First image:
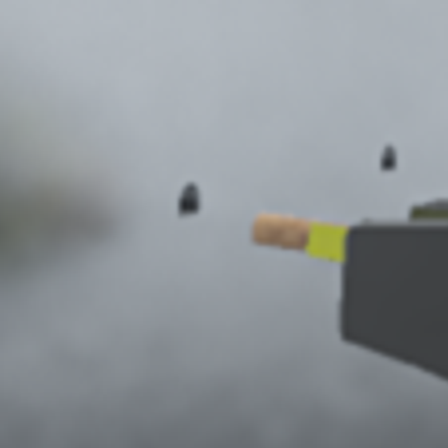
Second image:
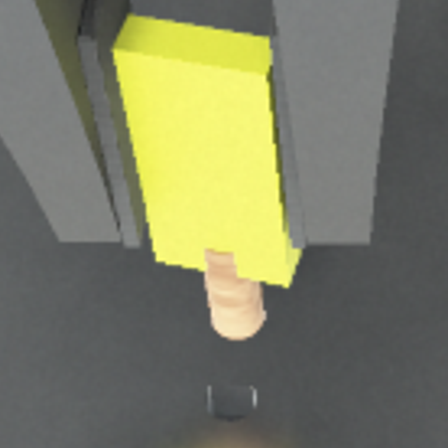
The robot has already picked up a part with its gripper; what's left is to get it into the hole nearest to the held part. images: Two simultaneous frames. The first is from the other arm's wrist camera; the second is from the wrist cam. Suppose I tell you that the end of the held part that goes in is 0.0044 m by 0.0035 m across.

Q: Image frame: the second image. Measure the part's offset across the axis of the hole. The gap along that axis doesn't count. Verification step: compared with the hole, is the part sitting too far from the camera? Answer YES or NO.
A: YES

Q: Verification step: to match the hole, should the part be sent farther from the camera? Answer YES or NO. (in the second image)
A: NO

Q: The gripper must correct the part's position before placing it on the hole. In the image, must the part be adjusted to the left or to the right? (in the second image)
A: To the left

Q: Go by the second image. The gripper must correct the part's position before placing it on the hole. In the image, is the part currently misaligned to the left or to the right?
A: To the right

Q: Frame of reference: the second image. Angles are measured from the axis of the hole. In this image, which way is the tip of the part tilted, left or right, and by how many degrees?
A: Right, 4 degrees

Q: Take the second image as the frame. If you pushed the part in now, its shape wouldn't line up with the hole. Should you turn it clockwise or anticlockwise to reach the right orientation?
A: Turn it anticlockwise.

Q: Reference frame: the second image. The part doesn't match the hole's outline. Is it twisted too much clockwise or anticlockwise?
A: clockwise
